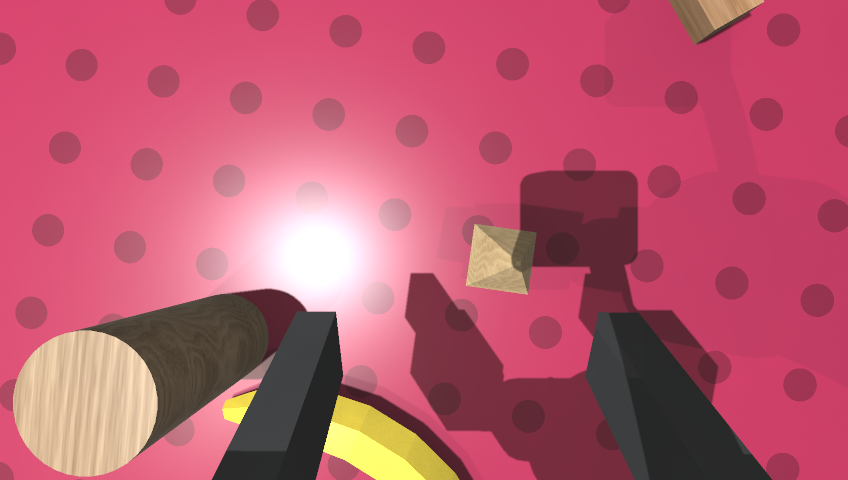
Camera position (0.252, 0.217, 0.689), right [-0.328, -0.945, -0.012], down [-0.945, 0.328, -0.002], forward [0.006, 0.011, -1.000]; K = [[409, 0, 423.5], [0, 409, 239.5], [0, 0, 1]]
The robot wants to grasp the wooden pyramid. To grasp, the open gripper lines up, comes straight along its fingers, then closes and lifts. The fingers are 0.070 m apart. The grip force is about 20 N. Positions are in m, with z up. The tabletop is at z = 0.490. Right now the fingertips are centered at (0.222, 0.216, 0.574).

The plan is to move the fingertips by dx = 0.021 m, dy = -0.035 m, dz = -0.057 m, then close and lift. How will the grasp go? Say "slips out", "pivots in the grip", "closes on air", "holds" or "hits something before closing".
holds

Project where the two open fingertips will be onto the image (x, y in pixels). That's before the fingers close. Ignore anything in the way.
(432, 234) and (599, 234)

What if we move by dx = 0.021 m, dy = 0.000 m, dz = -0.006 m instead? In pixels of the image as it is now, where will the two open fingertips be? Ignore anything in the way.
(322, 270) and (558, 270)

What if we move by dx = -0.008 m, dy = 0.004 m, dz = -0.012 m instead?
(344, 359) and (569, 360)
